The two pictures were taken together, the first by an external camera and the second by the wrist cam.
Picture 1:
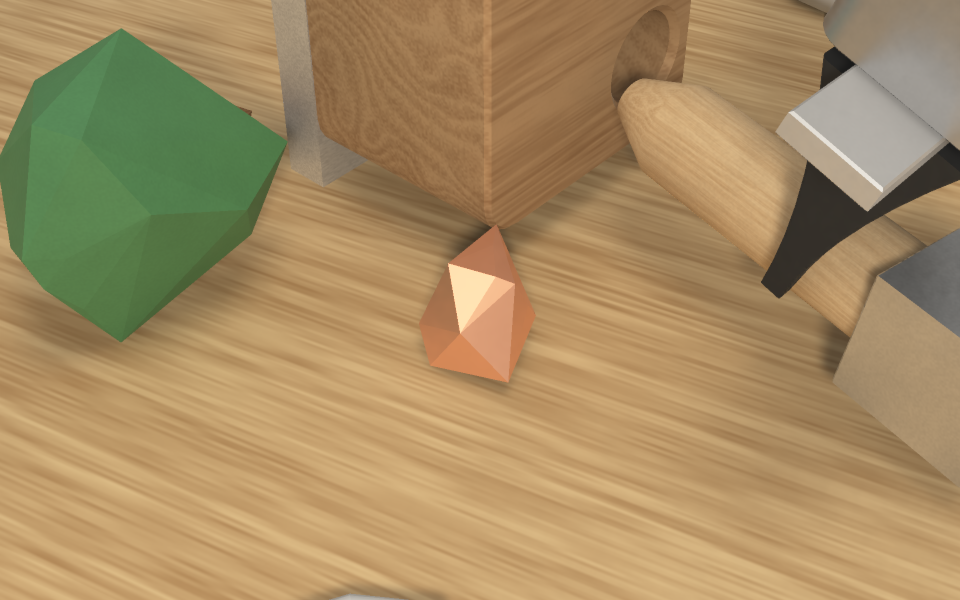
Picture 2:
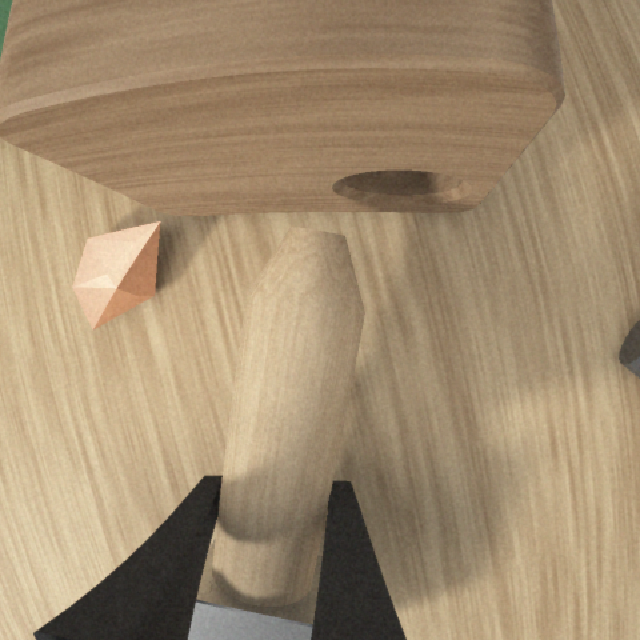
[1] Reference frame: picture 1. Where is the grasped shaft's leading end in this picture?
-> (634, 98)
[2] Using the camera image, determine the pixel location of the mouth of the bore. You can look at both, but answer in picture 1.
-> (646, 60)
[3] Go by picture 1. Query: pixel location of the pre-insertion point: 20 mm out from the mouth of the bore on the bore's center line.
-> (708, 87)
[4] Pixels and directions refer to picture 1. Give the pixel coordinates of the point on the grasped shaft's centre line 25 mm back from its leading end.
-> (703, 151)
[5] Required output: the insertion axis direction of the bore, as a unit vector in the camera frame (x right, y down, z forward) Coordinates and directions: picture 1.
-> [-0.74, -0.43, 0.51]
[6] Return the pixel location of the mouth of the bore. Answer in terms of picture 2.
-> (402, 189)
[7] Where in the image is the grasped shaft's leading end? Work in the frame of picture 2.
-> (318, 231)
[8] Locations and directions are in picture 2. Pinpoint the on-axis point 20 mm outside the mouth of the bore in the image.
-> (402, 279)
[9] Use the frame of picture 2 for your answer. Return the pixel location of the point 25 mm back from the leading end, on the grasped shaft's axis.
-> (299, 343)
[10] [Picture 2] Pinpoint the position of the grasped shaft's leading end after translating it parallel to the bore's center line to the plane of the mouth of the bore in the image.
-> (318, 188)
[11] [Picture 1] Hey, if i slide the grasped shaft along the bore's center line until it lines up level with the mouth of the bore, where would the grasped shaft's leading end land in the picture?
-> (604, 85)
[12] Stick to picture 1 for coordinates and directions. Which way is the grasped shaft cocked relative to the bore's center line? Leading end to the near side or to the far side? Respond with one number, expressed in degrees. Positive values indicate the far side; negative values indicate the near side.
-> 4
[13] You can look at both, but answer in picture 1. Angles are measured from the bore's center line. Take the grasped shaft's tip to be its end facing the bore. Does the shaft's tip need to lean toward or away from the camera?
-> It needs to lean toward the camera.
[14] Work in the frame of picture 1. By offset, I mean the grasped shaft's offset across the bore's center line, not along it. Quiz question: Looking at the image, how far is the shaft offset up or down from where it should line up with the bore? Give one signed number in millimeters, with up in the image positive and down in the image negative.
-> -10.1 mm
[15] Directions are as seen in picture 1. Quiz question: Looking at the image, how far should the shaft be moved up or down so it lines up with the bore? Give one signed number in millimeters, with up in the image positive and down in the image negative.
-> +10.1 mm
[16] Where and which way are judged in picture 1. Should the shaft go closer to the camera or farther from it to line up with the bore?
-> Farther
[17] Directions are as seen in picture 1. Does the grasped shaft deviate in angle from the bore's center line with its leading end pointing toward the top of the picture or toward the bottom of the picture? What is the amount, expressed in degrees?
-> 11° up
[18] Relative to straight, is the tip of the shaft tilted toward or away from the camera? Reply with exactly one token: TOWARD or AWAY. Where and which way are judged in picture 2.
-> TOWARD
